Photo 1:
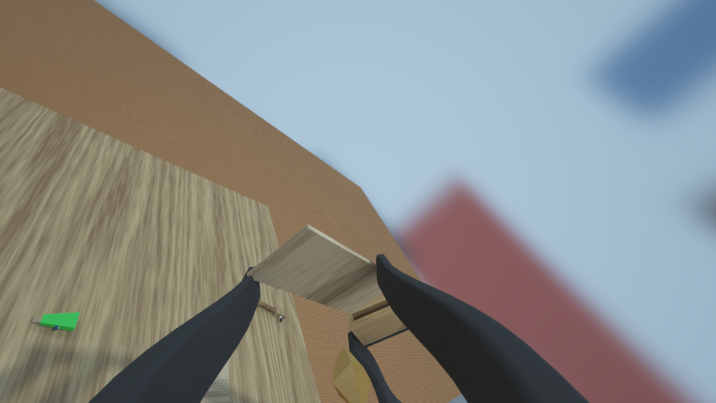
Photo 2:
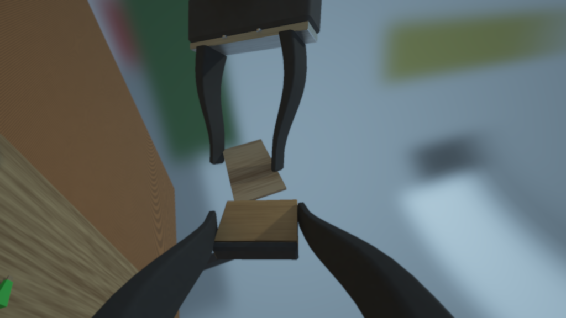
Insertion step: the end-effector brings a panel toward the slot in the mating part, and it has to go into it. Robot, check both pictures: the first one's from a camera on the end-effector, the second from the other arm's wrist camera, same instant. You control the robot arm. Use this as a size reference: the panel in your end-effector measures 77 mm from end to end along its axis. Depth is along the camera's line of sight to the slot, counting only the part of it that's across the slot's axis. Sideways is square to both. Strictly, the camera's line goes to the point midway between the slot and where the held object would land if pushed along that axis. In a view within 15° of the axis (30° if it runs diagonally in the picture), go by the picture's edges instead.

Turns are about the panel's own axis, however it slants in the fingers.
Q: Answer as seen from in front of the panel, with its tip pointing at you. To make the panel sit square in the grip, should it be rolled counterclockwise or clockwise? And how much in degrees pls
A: Counterclockwise, 7°

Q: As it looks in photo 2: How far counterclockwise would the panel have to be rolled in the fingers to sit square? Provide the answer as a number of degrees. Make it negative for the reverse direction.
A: 7

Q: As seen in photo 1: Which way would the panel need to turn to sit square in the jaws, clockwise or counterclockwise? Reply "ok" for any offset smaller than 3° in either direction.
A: Clockwise

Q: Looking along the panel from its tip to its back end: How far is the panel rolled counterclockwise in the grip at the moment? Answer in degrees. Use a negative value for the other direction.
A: -7
